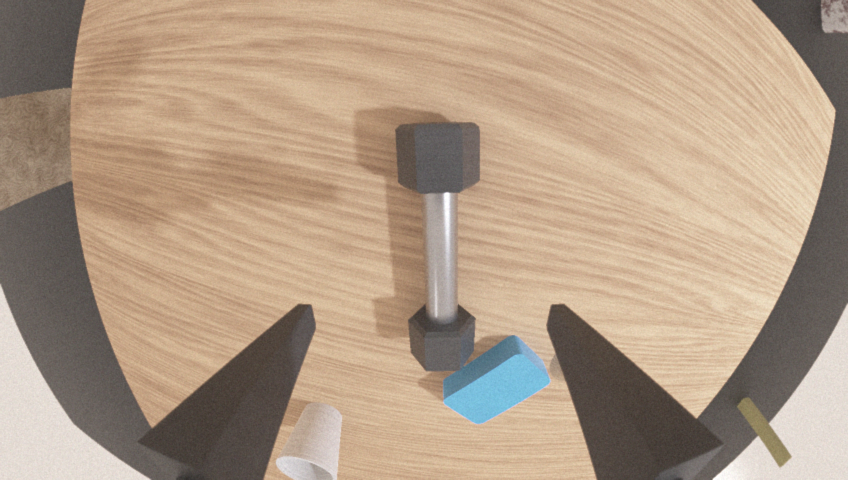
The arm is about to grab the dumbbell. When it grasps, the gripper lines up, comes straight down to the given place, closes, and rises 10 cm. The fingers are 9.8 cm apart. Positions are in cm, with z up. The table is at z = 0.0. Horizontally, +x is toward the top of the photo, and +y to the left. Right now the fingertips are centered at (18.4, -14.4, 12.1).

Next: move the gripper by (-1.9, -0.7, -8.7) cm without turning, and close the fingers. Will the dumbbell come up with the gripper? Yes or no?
No
